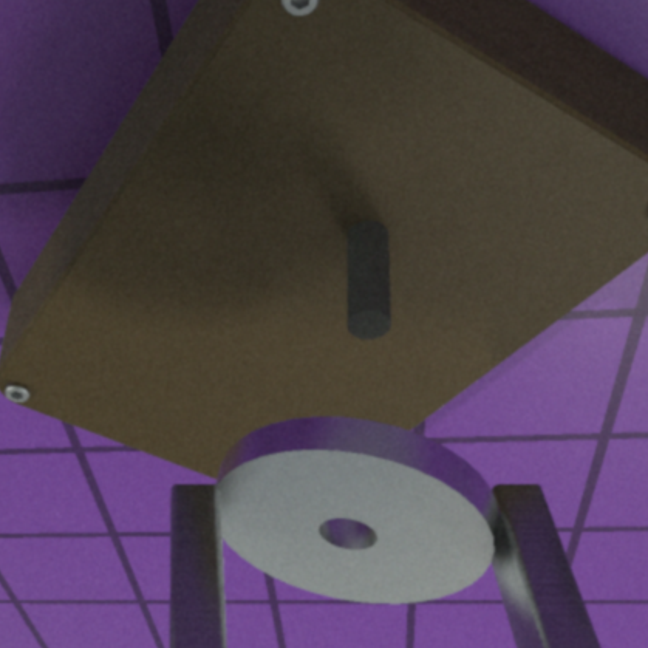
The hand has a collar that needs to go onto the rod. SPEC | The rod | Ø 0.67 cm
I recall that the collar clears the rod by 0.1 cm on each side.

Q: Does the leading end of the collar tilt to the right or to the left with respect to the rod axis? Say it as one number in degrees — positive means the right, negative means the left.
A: 9
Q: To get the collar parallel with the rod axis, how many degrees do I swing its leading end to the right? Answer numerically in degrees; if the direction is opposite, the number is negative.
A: -9
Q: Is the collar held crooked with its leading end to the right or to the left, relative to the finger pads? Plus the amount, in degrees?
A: Right, 14 degrees
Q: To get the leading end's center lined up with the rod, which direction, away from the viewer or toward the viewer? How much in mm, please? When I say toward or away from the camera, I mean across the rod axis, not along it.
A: Toward, 10.5 mm
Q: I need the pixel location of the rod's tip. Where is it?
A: (369, 325)
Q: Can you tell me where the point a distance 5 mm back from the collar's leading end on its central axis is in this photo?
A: (348, 528)
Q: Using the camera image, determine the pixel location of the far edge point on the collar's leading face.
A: (355, 569)
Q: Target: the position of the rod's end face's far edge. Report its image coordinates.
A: (368, 339)
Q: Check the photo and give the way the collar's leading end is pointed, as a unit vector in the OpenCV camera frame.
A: [0.25, -0.83, 0.49]
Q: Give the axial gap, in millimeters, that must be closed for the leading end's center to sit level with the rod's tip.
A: 25.6 mm
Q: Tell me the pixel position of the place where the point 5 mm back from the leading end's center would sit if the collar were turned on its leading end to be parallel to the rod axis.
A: (354, 529)
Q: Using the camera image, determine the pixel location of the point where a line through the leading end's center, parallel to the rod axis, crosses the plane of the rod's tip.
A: (354, 368)
